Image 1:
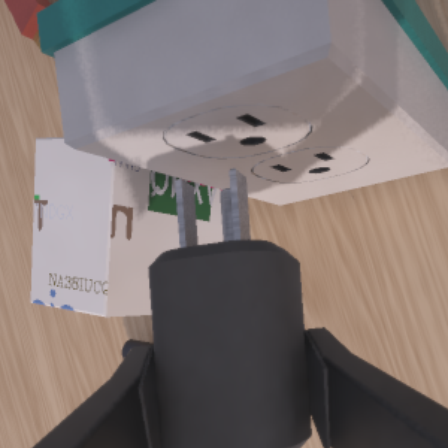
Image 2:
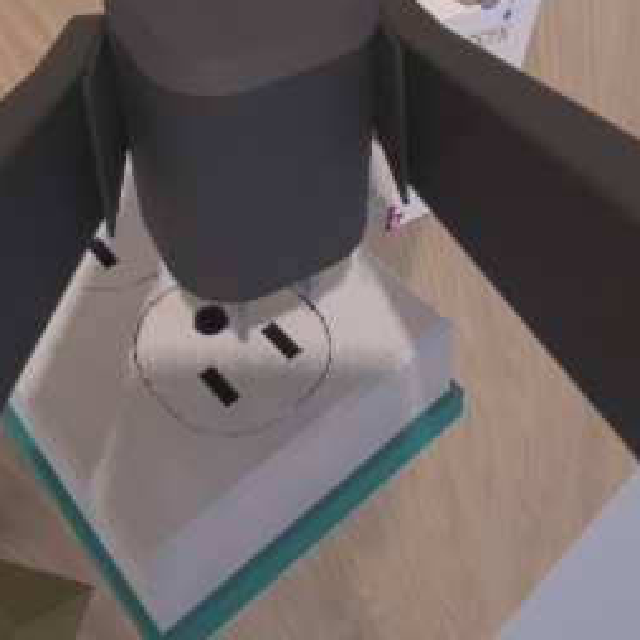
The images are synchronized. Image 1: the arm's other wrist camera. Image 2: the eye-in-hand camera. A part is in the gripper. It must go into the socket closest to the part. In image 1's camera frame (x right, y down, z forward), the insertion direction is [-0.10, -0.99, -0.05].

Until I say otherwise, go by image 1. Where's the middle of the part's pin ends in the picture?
(220, 183)
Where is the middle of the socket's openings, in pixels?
(238, 134)
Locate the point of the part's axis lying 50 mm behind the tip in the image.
(235, 403)
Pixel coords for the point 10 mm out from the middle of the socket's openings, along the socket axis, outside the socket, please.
(243, 181)
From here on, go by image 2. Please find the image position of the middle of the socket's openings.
(231, 342)
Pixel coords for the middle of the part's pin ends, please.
(256, 282)
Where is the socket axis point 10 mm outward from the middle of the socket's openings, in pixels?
(226, 304)
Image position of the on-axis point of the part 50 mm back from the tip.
(242, 52)
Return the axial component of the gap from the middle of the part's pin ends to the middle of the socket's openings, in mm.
8.8 mm
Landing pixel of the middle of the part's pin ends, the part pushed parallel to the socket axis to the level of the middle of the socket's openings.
(260, 315)
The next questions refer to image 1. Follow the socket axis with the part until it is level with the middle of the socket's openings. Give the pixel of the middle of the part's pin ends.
(215, 144)
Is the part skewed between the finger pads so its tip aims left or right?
Right
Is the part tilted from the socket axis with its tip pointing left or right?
Right
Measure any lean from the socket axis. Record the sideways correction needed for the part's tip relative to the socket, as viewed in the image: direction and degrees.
Left, 2°
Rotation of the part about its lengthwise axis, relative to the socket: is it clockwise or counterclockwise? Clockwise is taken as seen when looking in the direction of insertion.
Clockwise
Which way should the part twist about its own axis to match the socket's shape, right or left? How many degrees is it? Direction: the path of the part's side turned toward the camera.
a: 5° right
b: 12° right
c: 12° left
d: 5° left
c
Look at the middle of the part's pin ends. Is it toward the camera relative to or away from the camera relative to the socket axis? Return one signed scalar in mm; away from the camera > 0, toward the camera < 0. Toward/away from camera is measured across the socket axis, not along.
4.6
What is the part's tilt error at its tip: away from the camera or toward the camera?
The tip is off by 3° away from the camera.
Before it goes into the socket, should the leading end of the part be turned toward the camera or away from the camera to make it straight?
toward
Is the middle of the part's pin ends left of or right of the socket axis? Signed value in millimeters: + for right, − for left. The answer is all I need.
-5.3
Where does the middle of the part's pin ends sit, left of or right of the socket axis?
Left
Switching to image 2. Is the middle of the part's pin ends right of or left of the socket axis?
Right
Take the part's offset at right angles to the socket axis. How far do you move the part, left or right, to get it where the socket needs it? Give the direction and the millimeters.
5.3 mm left
